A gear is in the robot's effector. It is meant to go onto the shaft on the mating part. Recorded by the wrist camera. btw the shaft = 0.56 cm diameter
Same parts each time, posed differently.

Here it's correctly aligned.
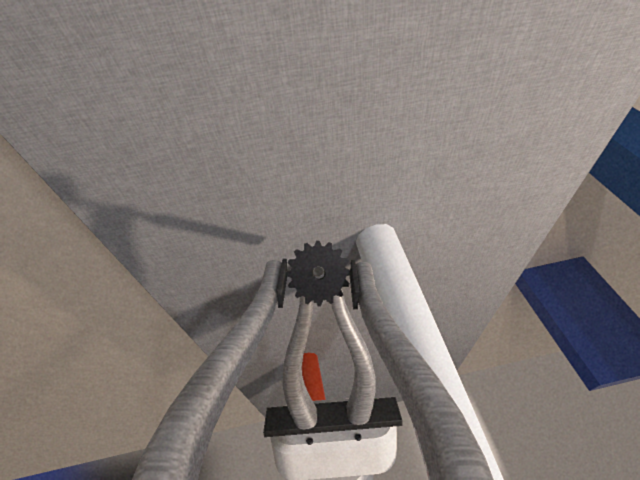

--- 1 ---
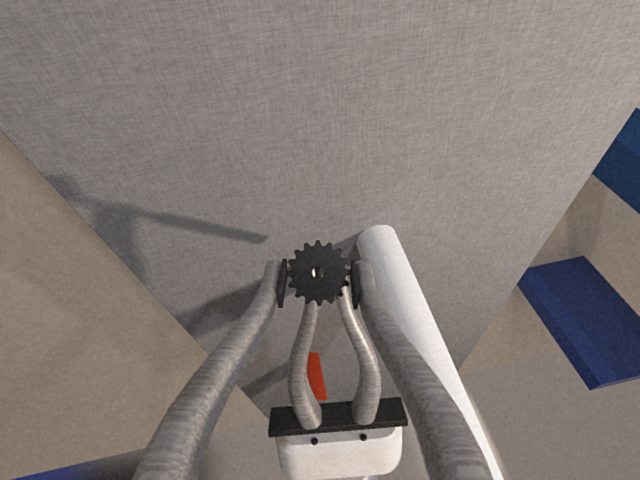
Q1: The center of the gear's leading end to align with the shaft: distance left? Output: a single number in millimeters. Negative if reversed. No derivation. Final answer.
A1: -3.5
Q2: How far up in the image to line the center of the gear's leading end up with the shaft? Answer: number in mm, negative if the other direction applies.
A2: 0.7
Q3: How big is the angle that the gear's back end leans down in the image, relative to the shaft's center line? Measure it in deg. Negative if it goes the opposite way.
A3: -1.2
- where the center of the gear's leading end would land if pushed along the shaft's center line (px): (318, 271)
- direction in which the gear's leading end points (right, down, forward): [0.00, 0.02, 1.00]

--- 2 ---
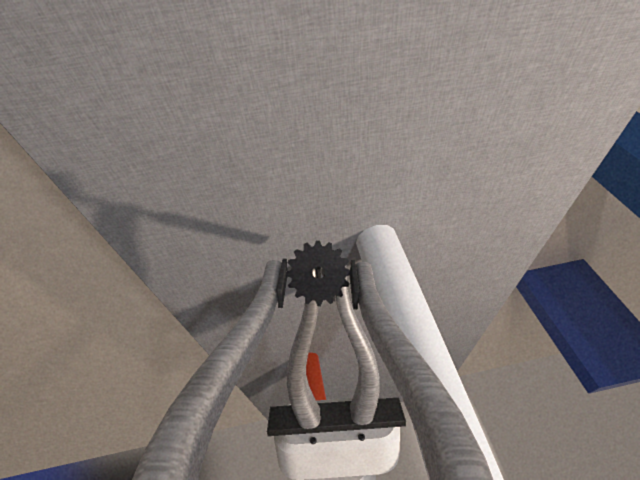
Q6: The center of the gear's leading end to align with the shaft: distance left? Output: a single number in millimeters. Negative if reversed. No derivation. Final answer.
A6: -3.6
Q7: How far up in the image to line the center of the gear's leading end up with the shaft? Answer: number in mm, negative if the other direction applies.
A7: 0.2
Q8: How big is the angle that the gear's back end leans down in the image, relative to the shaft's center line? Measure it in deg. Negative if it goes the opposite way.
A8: 0.0
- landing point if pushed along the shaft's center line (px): (318, 271)
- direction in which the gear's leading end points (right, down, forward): [0.03, 0.01, 1.00]

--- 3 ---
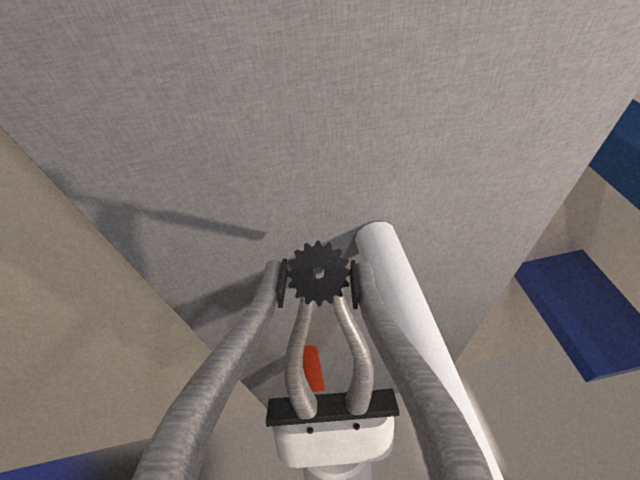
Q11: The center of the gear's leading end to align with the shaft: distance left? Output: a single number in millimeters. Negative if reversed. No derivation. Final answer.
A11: 0.0
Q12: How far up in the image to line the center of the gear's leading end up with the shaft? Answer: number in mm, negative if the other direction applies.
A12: 0.4
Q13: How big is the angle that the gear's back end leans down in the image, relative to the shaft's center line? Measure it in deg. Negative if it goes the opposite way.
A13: 0.1
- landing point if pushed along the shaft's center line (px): (318, 269)
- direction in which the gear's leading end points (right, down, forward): [0.00, -0.02, 1.00]

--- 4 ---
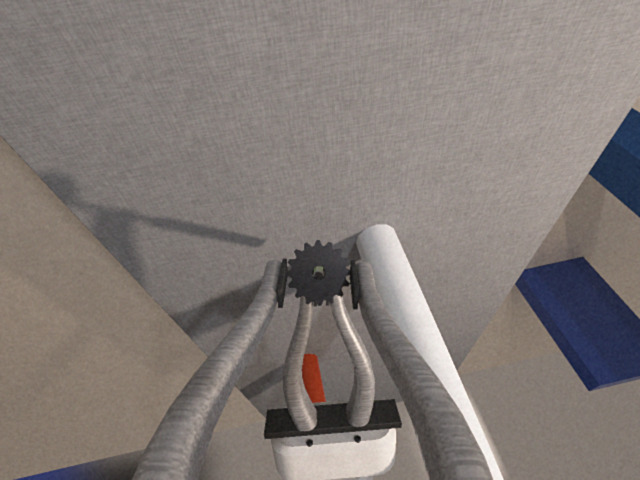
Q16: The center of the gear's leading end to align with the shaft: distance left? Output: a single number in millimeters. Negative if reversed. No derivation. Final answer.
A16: -0.1
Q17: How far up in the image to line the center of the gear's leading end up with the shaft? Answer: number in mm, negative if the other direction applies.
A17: -2.7
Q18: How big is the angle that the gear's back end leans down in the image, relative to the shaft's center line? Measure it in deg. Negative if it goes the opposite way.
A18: -1.1
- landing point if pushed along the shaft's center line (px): (318, 271)
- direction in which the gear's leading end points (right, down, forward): [-0.04, 0.02, 1.00]

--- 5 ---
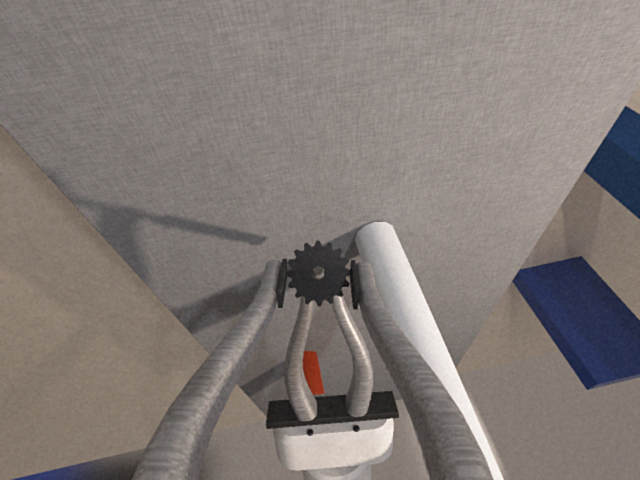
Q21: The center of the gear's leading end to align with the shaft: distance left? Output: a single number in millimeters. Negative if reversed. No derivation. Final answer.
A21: -0.1
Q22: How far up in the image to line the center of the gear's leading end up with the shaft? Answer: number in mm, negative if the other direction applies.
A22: -0.2
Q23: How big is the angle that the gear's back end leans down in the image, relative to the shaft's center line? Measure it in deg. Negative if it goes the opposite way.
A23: 0.1
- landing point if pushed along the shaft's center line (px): (318, 269)
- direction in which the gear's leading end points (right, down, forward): [-0.01, 0.00, 1.00]

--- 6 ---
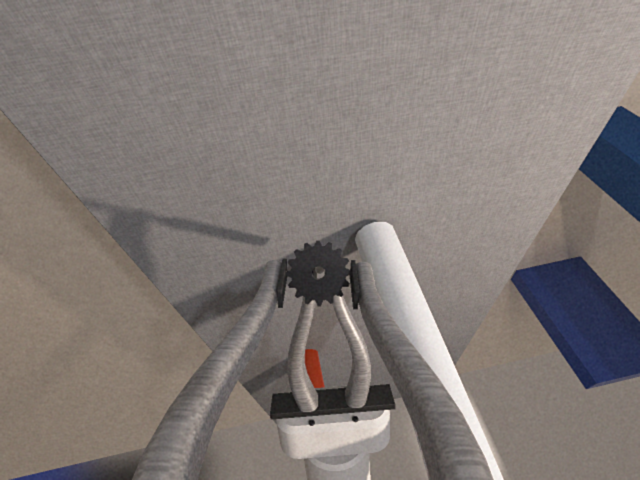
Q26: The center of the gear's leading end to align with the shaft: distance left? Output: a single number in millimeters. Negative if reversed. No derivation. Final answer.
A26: -0.8
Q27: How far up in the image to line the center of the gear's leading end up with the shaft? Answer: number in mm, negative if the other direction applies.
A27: -1.0
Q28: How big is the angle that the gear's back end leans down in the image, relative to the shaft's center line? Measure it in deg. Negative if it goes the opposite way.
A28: -0.2
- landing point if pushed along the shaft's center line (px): (318, 267)
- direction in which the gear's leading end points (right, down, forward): [0.00, 0.01, 1.00]

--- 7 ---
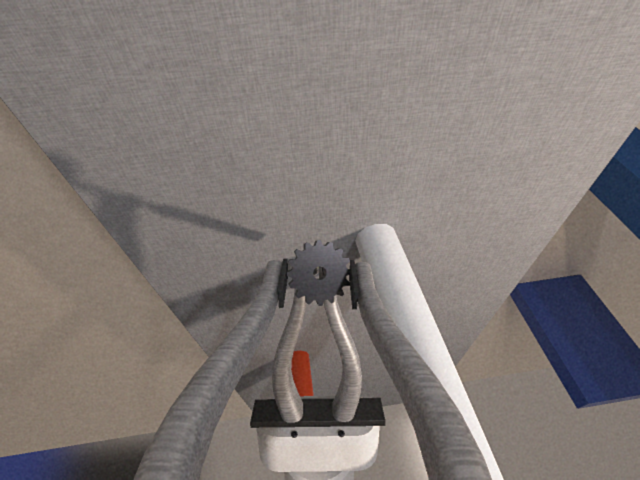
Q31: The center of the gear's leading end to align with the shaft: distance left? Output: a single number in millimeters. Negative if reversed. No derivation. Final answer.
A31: 2.3
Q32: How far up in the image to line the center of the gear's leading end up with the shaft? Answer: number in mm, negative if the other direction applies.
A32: -0.2
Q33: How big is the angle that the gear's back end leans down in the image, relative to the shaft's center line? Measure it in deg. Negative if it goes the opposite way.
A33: -0.9
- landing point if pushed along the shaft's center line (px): (317, 270)
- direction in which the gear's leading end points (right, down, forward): [-0.15, 0.02, 0.99]
